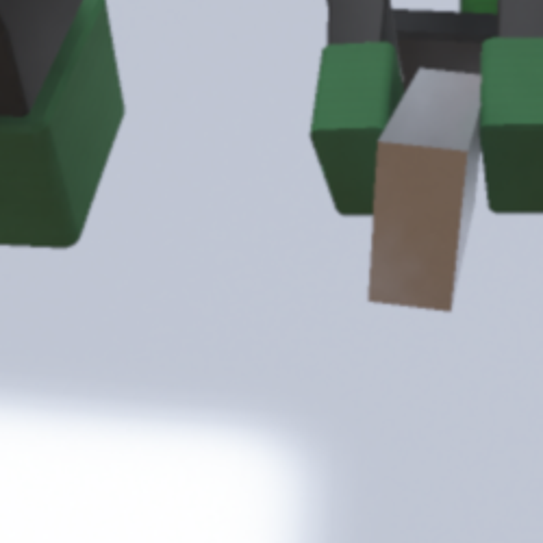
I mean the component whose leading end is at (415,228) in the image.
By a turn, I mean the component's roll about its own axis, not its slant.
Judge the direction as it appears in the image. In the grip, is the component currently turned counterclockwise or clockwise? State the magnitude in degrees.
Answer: Clockwise, 8 degrees
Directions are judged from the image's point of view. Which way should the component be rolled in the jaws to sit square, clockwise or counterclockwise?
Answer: Counterclockwise
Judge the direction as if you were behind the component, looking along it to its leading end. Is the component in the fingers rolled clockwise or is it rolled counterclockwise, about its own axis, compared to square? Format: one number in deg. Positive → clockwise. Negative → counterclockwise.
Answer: -8
